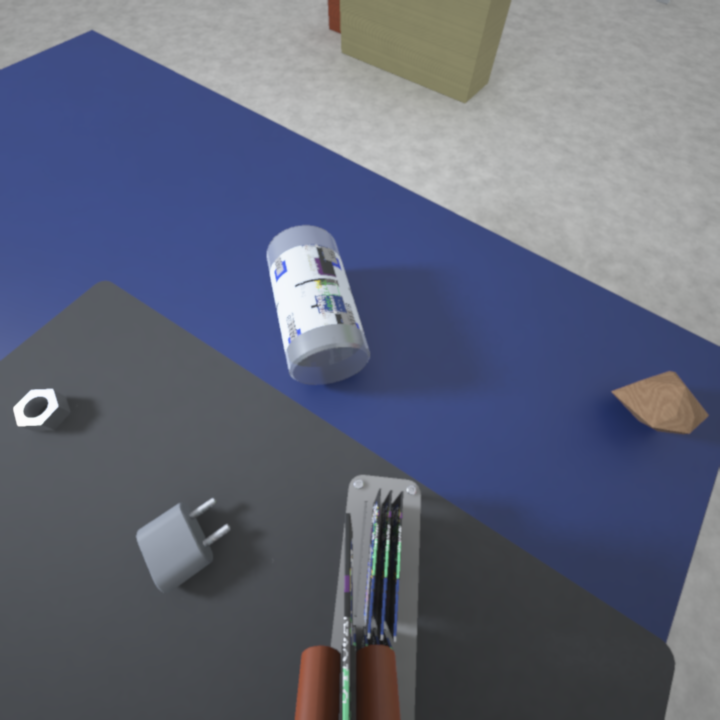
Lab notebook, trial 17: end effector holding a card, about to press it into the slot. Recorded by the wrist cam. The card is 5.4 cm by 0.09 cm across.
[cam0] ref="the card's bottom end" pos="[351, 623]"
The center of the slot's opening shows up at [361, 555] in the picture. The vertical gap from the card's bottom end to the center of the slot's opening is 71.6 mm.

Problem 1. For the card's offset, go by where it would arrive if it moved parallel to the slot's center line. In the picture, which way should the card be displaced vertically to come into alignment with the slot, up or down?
Up

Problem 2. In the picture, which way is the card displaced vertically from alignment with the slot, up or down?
Down

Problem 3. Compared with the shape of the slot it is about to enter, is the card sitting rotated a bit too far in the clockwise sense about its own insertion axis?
No

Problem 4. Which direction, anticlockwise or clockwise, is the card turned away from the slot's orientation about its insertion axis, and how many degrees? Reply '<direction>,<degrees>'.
anticlockwise,6

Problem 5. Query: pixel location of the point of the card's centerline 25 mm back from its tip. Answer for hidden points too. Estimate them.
[351, 638]

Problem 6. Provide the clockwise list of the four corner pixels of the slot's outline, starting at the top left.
[364, 502], [367, 502], [357, 614], [354, 614]

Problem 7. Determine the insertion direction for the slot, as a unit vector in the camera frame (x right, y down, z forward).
[-0.01, 0.46, 0.89]

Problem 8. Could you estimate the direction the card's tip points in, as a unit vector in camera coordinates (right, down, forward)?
[-0.01, 0.46, 0.89]

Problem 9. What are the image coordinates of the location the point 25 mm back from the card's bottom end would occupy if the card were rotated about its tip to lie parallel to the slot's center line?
[351, 638]

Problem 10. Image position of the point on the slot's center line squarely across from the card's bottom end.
[364, 556]

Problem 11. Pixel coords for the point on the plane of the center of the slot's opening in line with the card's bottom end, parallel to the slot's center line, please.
[352, 599]
